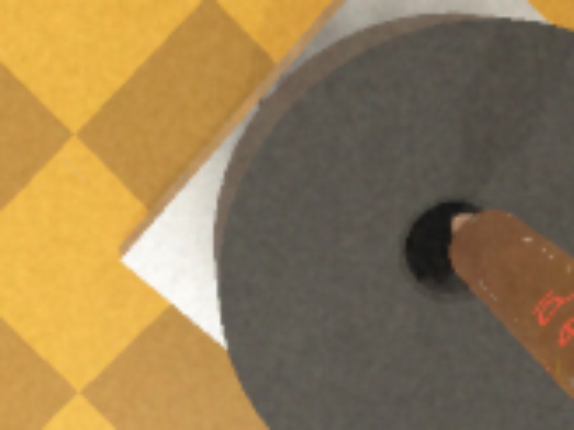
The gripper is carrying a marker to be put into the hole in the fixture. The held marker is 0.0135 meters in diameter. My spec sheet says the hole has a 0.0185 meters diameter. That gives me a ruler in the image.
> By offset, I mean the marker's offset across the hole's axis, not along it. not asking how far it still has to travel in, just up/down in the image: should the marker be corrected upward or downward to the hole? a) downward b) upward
a
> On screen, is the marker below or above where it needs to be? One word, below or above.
above
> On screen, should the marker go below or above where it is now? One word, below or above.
below
